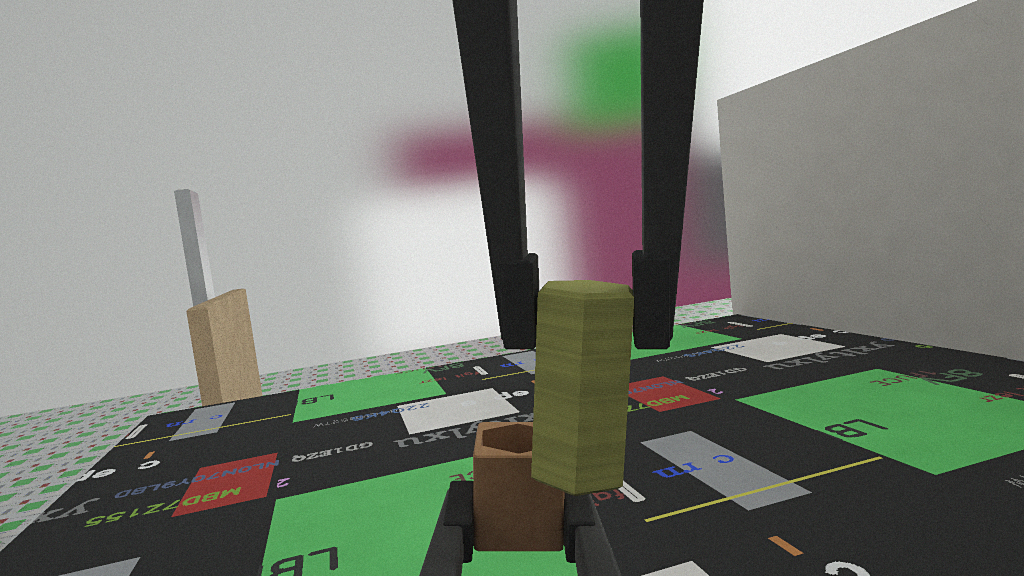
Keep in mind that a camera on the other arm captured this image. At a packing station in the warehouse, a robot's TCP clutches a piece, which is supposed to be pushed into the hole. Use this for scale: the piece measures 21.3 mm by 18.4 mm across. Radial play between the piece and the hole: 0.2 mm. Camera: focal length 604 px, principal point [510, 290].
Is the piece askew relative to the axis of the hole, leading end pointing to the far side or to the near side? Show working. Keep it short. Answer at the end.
If it were straight, the piece would be seen about 67° from end-on
It's seen about 64° from end-on
Its rear end leans 67 - 64 = 3° to the near side, so its leading end points to the far side
=> Far side

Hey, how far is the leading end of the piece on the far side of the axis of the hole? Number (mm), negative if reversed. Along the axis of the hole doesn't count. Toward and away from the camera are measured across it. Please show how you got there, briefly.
Leading end at [577, 474], hole at [518, 437]
Gap along the axis ≈ 2.3 mm
Pushed straight in, it lands at [577, 484]
Its miss has a component of 45.4 px to the near side
Scale that way ≈ 1.67 px/mm
Offset = 45.4 / 1.67 = 27.2 mm
=> -27.2

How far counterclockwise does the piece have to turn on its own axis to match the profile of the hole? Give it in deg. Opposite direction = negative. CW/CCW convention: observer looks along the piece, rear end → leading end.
9

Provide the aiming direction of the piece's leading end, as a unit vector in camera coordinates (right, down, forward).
[-0.03, 0.99, 0.16]

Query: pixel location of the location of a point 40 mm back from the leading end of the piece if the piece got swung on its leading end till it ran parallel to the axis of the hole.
[580, 286]
